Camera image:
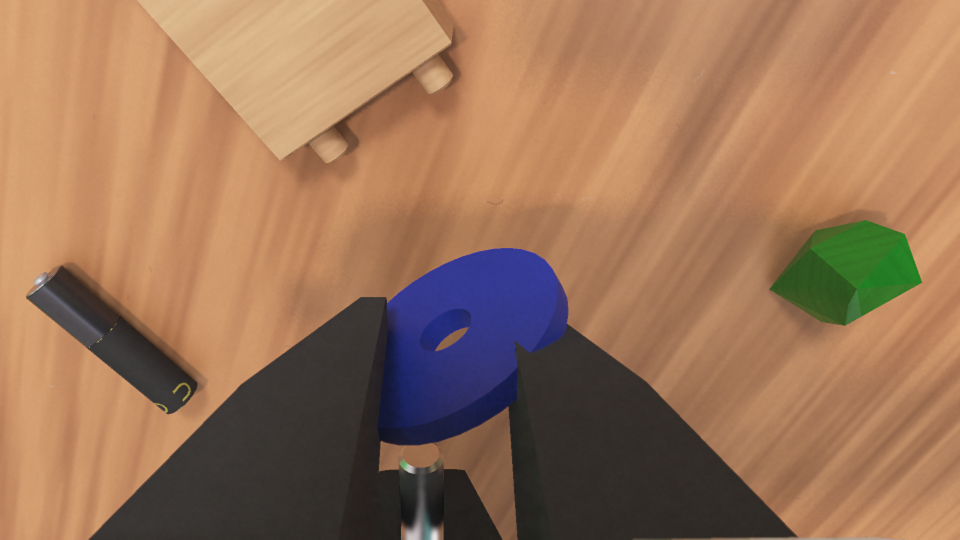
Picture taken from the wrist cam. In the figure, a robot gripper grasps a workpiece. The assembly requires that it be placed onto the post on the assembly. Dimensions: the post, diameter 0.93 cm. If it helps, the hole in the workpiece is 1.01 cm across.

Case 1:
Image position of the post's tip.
[421, 453]
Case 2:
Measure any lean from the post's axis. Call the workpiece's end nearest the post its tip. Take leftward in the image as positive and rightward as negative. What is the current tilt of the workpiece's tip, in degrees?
-29.0°
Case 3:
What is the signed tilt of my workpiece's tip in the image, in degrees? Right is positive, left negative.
29.0°
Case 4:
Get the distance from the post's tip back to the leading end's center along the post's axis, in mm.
33.1 mm
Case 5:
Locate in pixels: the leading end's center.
[458, 347]
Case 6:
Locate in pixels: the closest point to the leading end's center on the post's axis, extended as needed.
[417, 324]
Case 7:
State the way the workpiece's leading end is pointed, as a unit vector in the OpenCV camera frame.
[0.47, 0.74, 0.49]
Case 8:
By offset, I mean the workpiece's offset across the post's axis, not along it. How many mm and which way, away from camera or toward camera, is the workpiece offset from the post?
6.7 mm toward the camera.
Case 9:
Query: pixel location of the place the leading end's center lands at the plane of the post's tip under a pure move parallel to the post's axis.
[456, 478]
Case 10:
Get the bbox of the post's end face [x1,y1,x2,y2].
[403, 440, 439, 467]
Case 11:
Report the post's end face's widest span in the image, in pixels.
36 px
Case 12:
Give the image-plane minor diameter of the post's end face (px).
27 px
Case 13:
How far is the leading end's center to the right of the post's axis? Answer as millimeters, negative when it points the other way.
7.1
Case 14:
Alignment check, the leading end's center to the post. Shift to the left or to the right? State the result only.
Left
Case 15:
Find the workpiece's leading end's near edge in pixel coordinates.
[461, 435]
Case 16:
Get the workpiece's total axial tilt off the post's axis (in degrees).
29.0 degrees
